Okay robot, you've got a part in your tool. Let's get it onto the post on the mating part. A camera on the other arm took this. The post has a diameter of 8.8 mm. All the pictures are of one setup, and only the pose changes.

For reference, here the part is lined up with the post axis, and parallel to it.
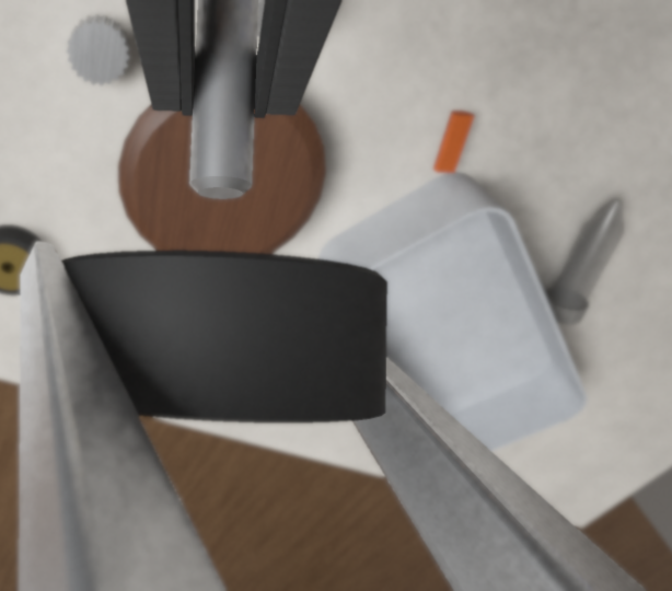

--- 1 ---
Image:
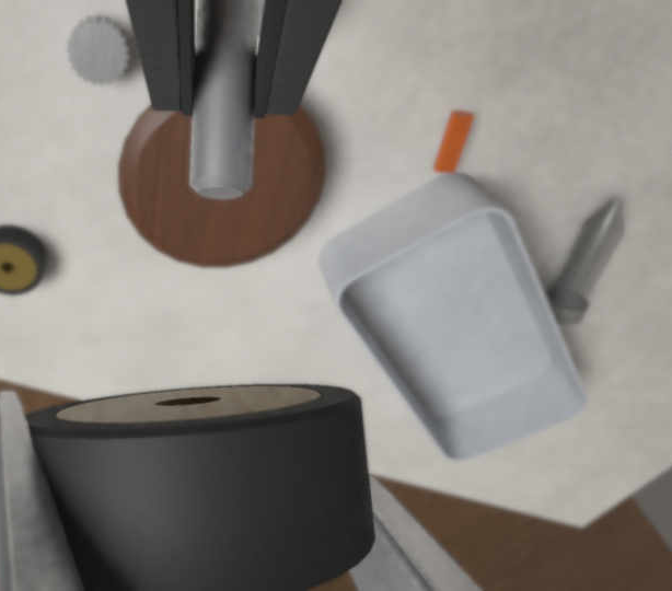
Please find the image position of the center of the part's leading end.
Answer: (188, 401)
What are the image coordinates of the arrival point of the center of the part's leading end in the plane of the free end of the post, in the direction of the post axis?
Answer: (197, 189)
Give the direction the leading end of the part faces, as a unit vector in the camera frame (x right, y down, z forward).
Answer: [-0.08, -0.99, 0.07]
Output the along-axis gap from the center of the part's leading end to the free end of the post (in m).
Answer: 0.0288 m

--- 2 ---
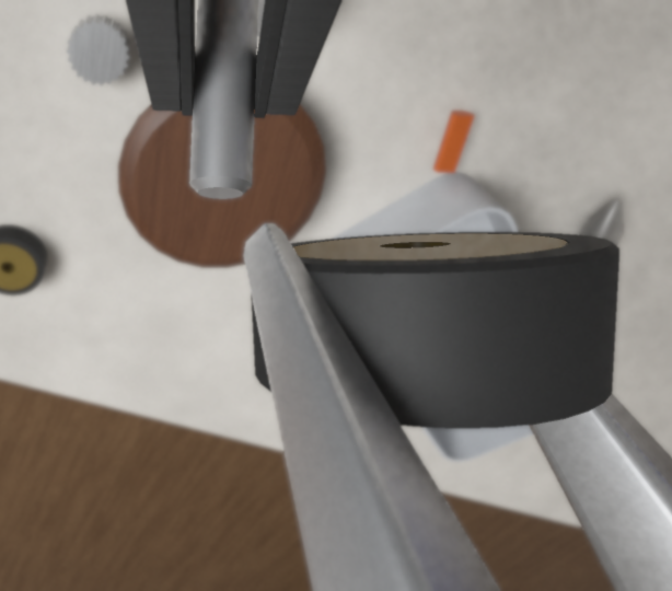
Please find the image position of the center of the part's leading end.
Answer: (414, 244)
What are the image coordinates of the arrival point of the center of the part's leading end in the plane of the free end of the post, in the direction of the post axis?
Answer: (415, 197)
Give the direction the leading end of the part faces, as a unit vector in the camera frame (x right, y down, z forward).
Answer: [-0.07, -0.98, -0.16]
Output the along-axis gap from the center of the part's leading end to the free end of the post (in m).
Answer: 0.0065 m
